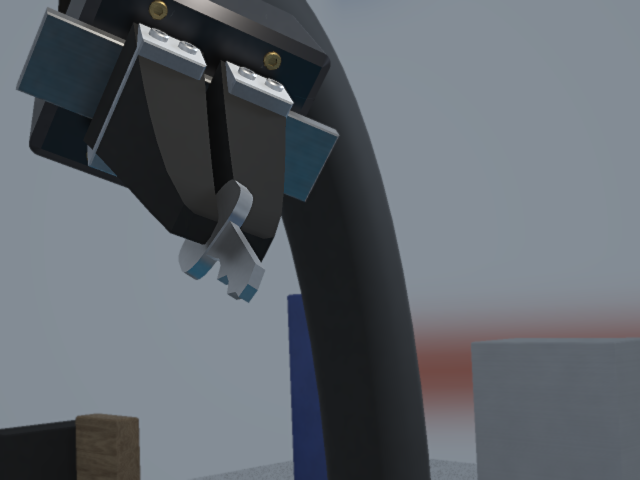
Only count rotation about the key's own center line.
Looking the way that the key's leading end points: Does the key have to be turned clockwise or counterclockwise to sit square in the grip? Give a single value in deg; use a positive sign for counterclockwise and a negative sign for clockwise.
-12
